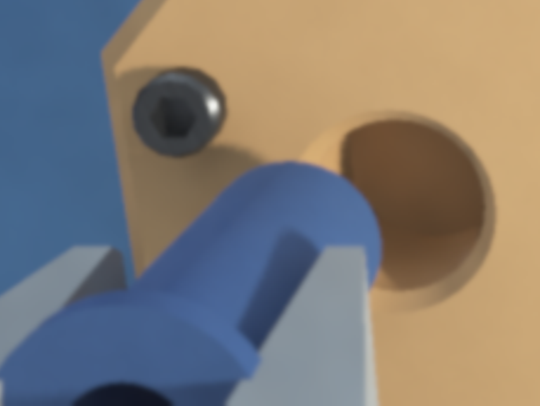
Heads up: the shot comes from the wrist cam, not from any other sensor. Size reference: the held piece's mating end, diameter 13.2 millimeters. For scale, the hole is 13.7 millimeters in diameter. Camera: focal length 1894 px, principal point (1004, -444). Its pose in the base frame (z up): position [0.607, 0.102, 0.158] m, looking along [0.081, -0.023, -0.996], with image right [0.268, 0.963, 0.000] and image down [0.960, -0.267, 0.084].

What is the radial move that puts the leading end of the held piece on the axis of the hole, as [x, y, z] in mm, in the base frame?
[0.8, 6.1, 0.0]

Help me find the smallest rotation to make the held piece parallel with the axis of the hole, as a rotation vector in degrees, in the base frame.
[0, 0, 0]

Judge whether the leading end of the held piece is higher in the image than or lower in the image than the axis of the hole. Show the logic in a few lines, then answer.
Tip at (292, 246), hole at (391, 212)
Gap along the axis ≈ 3.9 mm
Pushed straight in, it lands at (311, 223)
Its miss has a component of 11.5 px toward the bottom of the picture
Scale that way ≈ 12.67 px/mm
Offset = 11.5 / 12.67 = 0.9 mm
So: lower

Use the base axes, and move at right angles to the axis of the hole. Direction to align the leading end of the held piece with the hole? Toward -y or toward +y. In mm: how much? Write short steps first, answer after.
Move to the right ≈ 6.1 mm, along [0.27, 0.96, 0.00]
Move toward the bottom of the picture ≈ -0.9 mm, along [0.96, -0.27, 0.00]
y: 6.1 × 0.96 + -0.9 × -0.27 = 6.1 mm
So: 6.1 mm +y

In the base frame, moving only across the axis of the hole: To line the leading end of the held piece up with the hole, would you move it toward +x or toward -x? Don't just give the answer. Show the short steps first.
Move to the right ≈ 6.1 mm, along [0.27, 0.96, 0.00]
Move toward the bottom of the picture ≈ -0.9 mm, along [0.96, -0.27, 0.00]
x: 6.1 × 0.27 + -0.9 × 0.96 = 0.8 mm
So: +x

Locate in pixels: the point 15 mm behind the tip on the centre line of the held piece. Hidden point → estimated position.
(208, 347)

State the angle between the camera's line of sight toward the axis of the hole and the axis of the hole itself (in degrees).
29

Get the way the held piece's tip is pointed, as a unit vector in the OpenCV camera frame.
[0.00, -0.08, 1.00]

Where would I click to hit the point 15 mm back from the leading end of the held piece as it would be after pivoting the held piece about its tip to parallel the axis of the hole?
(208, 347)

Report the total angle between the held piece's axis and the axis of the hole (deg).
0
